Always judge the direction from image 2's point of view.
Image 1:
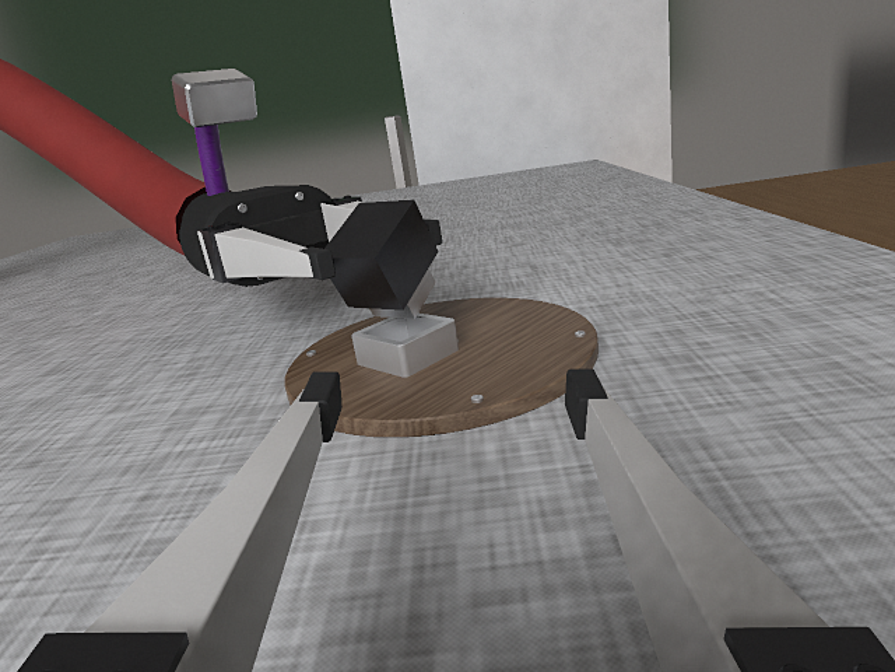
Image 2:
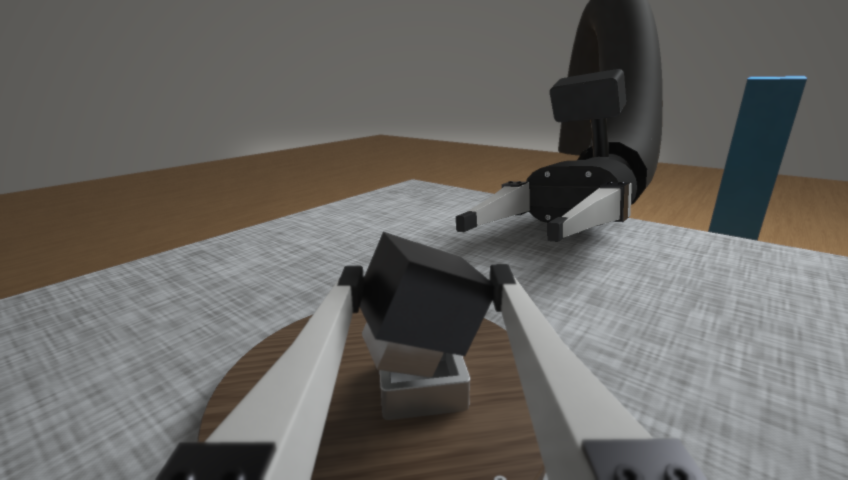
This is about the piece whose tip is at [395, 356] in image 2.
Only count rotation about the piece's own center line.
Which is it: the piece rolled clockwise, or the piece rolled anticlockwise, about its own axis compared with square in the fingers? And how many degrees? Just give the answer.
Anticlockwise, 24 degrees

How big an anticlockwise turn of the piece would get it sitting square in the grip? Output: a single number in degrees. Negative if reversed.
-24
